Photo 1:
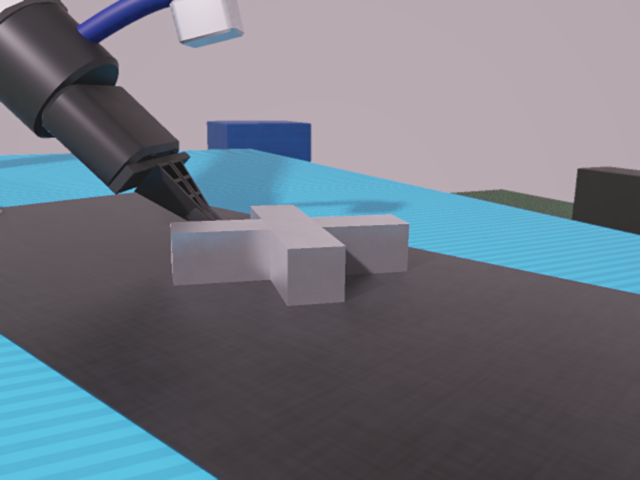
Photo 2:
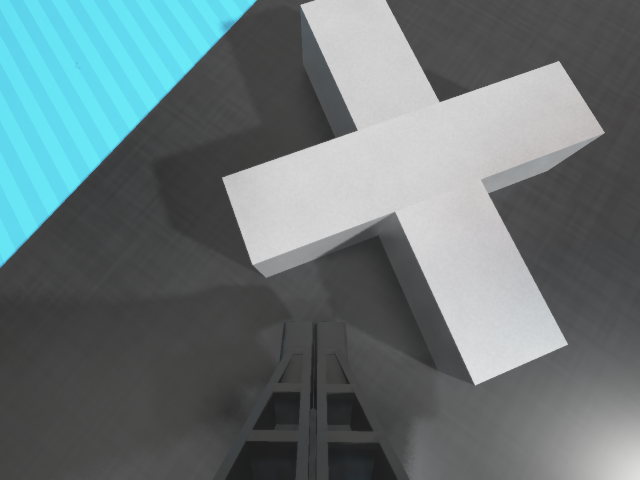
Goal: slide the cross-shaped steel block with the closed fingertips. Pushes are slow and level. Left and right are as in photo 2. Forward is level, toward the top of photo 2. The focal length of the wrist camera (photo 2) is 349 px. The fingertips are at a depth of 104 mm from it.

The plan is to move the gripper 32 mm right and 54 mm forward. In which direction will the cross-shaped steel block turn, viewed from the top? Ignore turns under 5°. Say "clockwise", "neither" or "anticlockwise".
neither

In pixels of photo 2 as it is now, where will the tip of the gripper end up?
[410, 165]

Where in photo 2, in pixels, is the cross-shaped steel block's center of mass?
[406, 173]

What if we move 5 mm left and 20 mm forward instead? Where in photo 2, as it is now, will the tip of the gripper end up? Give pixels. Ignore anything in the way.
[298, 266]

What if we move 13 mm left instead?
[272, 332]
